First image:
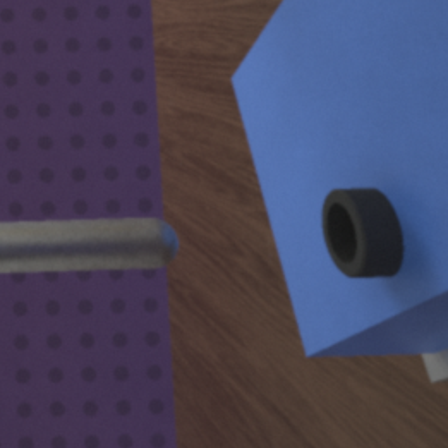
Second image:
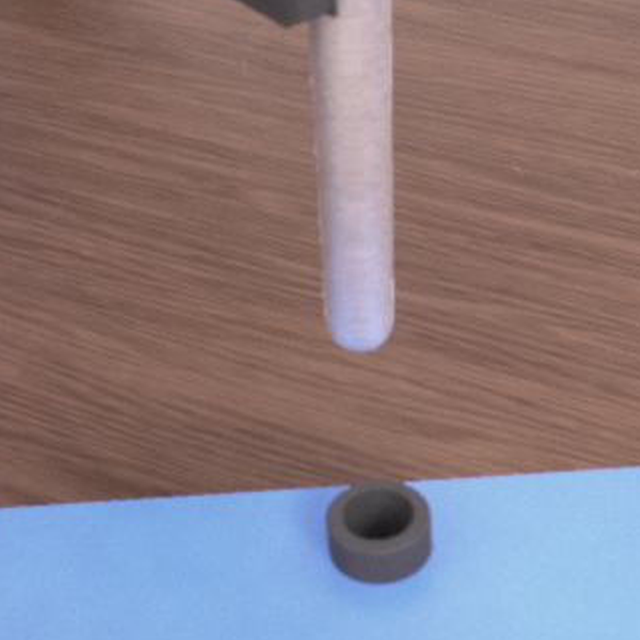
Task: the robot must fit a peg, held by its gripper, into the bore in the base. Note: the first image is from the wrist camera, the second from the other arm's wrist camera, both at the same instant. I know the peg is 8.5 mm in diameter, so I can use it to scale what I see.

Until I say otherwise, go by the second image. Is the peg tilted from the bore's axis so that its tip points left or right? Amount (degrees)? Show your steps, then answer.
Tip at (360, 344)
30 mm back along its center line: (353, 123)
If it were straight, that would be at (341, 122)
The difference has a component of 11.2 px right
At about 9.21 px/mm, that's 11.2 / 9.21 = 1.2 mm
Its tail end leans asin(1.2 / 30) = 2° that way, so its tip points left
Answer: 2 degrees left
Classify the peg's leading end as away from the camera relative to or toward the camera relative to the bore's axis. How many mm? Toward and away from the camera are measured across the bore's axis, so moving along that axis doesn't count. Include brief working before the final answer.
The second image: tip at (360, 344), bore at (378, 514)
The first image: tip at (177, 241), bore at (341, 232)
Let g be the gap along the axis, d the offset away from the second image's camera, and s the offset to the right in the second image
s ≈ -0.5 mm
In the second image it looks 21.5 mm out along the axis: 0.71 g + 0.7 d = 21.5
In the first image it looks 26.1 mm out along the axis: 0.9 g - 0.12 d + 0.41 s = 26.1
Solving: g = 29.4 mm, d = 0.9 mm
Answer: 0.9 mm away
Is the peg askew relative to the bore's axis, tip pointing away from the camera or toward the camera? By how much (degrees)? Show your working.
If it were straight, the peg would be seen about 53° from end-on
It's seen about 52° from end-on
Its tail end leans 53 - 52 = 1° toward the camera, so its tip points away from the camera
Answer: 1 degree away
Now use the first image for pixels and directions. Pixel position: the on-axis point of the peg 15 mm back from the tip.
(91, 244)
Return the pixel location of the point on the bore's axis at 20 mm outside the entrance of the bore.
(227, 236)
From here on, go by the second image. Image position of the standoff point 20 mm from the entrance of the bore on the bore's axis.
(369, 405)
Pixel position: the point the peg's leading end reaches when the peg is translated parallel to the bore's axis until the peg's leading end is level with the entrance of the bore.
(373, 510)
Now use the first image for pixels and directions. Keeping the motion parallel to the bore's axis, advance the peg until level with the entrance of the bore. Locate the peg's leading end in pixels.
(344, 237)
